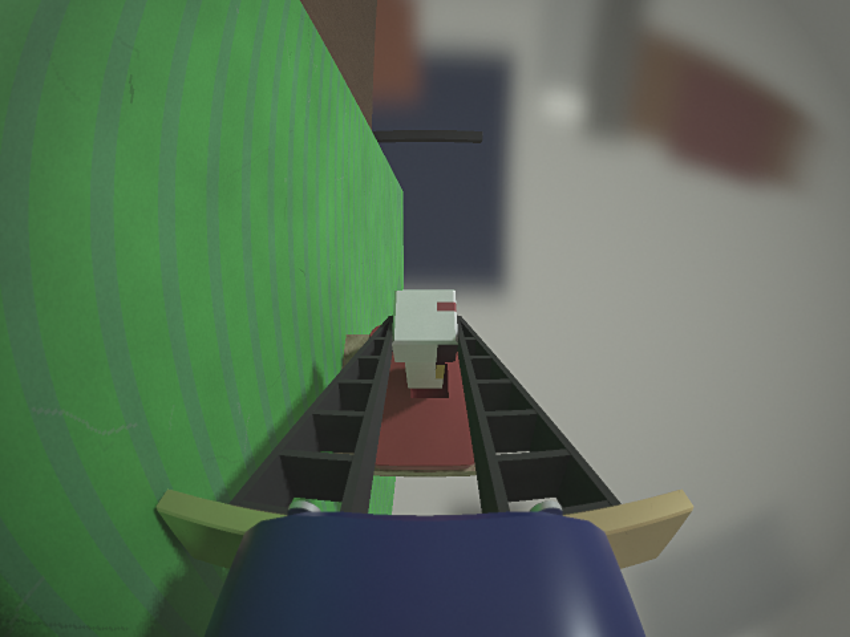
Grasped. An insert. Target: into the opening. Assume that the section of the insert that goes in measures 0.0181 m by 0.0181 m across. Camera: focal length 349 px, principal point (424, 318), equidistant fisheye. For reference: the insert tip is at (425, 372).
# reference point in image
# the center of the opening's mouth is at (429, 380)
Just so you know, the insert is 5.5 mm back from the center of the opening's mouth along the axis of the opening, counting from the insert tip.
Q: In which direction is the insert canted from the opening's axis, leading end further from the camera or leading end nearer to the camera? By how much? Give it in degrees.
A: 0 degrees

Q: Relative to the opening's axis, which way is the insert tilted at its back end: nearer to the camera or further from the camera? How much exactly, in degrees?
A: 0 degrees

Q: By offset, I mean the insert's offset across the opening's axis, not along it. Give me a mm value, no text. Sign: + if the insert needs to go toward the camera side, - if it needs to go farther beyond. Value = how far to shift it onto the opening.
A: 2.6

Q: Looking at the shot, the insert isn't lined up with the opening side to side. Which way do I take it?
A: Right

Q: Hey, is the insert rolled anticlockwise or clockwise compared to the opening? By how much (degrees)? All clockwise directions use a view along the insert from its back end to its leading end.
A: 0 degrees

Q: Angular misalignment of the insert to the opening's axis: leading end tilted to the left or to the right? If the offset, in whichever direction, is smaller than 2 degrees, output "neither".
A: neither

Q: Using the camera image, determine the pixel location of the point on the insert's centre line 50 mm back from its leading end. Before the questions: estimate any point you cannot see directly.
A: (424, 325)

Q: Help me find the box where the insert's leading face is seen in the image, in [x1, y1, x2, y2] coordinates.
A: [408, 357, 442, 387]

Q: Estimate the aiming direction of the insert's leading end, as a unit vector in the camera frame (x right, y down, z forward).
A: [0.00, 0.52, 0.85]

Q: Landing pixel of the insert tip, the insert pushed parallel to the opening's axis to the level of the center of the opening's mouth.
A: (425, 376)

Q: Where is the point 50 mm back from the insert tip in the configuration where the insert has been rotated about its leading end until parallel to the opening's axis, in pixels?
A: (425, 325)

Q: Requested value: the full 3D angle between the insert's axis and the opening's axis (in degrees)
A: 0 degrees
